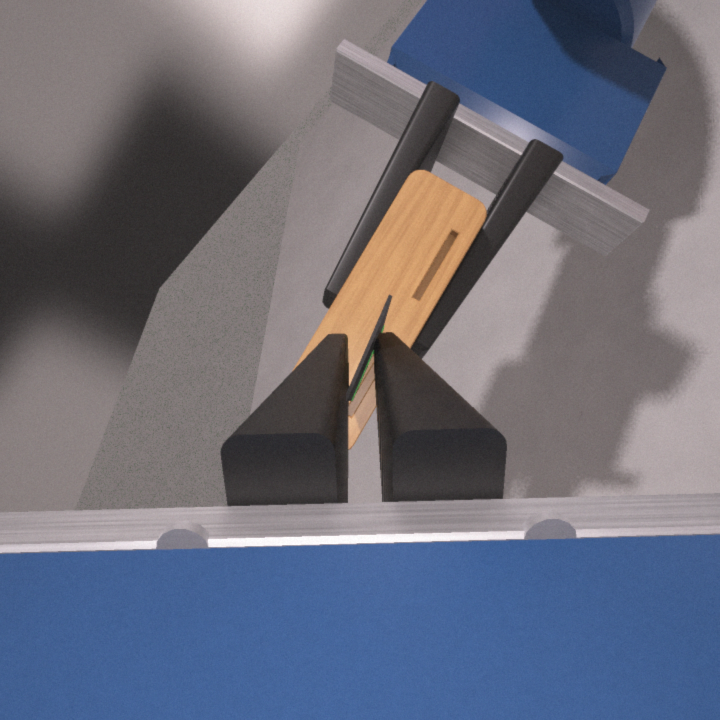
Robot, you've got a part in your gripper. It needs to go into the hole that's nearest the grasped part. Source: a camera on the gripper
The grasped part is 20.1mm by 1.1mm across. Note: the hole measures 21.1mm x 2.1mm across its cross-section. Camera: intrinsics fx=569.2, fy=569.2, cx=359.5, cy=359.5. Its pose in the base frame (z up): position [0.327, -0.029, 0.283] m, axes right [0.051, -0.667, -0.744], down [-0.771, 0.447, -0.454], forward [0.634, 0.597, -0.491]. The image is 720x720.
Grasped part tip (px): [366, 364]
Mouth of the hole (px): [368, 380]
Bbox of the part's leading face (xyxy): [348, 328, 383, 401]
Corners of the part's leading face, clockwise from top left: [379, 328], [383, 330], [352, 401], [348, 399]
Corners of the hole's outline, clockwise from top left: [385, 343], [392, 347], [351, 417], [344, 413]
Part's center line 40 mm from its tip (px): [367, 351]
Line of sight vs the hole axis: 2.1 degrees
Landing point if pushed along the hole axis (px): [366, 365]
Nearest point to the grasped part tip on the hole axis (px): [368, 380]
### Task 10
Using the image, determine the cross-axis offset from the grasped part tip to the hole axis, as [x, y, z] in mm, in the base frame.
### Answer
[-3.2, 1.2, -2.1]
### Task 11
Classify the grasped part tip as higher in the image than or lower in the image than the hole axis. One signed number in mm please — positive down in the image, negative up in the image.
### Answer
-4.0
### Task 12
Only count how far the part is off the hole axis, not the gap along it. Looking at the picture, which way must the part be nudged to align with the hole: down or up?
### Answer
Down
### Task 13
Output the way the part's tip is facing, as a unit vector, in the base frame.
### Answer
[0.58, 0.62, -0.53]
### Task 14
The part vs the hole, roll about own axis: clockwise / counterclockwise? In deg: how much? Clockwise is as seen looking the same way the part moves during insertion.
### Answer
Counterclockwise, 7.0 degrees
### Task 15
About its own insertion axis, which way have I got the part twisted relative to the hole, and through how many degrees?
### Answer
Counterclockwise, through 7.0 degrees.
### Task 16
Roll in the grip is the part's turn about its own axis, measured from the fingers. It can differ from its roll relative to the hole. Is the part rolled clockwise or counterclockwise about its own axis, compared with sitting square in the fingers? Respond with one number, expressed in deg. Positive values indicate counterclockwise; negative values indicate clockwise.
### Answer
-25.0
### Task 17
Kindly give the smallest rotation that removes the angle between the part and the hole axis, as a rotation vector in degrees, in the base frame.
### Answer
[0, 0, 0]
